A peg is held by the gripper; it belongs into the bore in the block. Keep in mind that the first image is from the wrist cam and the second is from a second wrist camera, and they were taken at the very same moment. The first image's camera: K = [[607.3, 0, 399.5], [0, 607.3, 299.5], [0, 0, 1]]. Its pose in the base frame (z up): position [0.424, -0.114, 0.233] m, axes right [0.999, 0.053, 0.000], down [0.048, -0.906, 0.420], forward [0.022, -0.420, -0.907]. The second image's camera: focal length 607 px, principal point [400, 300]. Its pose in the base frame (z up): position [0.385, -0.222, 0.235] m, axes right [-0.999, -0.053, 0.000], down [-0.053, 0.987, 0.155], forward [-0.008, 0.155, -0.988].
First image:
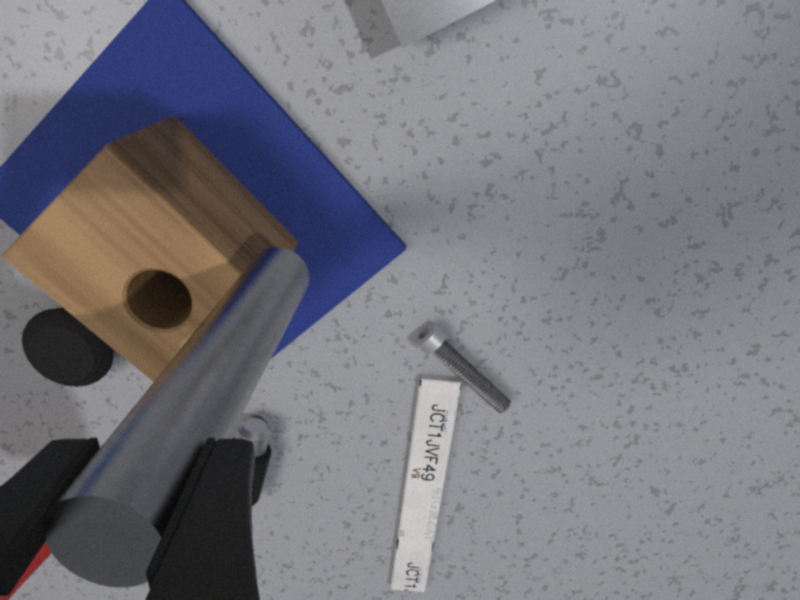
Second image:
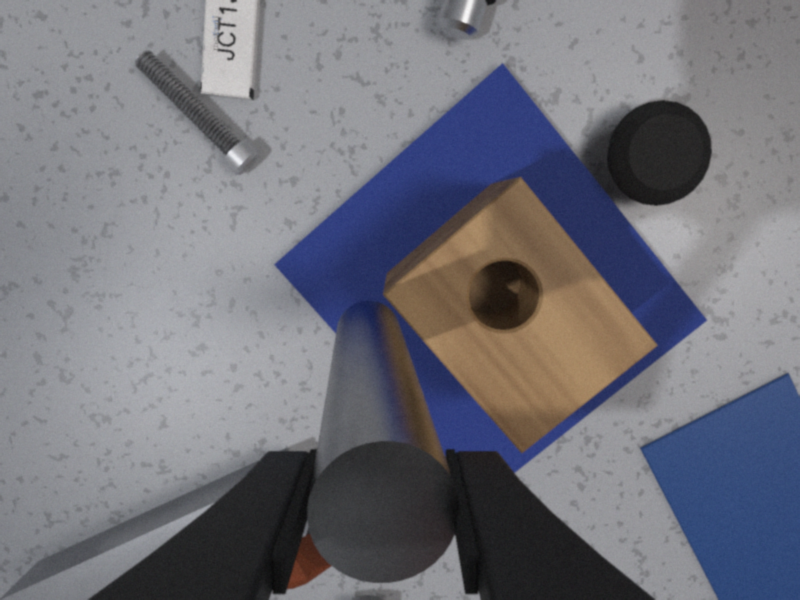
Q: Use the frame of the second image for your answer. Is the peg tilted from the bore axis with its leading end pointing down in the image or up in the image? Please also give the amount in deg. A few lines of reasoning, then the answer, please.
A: Leading end at [368, 331]
50 mm back along its center line: [372, 382]
If it were straight, that would be at [355, 382]
The difference has a component of 0.6 px down in the image
At about 4.73 px/mm, that's 0.6 / 4.73 = 0.1 mm
Its rear end leans asin(0.1 / 50) = 0° that way
So: 0°
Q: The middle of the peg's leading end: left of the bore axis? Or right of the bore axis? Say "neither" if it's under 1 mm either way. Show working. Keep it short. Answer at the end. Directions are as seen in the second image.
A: Leading end at [368, 331], bore at [504, 295]
Gap along the axis ≈ 3.0 mm
Pushed straight in, it lands at [368, 329]
Its miss has a component of 135.3 px left
Scale that way ≈ 3.46 px/mm
Offset = 135.3 / 3.46 = 39.1 mm
So: left
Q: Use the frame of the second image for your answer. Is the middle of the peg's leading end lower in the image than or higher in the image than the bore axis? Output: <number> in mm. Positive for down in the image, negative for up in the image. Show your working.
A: Leading end at [368, 331], bore at [504, 295]
Gap along the axis ≈ 3.0 mm
Pushed straight in, it lands at [368, 329]
Its miss has a component of 33.7 px down in the image
Scale that way ≈ 3.4 px/mm
Offset = 33.7 / 3.4 = 9.9 mm
So: 9.9
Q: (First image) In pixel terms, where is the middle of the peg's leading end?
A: [279, 275]
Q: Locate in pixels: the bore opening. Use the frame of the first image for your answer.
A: [158, 301]
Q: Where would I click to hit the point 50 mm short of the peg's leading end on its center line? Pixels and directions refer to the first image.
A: [224, 359]
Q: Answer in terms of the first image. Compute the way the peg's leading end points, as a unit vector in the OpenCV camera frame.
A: [0.07, -0.42, 0.91]
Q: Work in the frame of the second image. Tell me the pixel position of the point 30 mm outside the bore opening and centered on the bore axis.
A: [525, 314]
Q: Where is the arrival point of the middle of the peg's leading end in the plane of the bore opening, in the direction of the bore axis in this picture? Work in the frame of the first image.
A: [281, 271]
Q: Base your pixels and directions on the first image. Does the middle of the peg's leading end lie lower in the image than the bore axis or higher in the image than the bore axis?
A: higher
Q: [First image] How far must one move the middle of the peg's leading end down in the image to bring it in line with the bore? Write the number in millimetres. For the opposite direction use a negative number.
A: 9.9
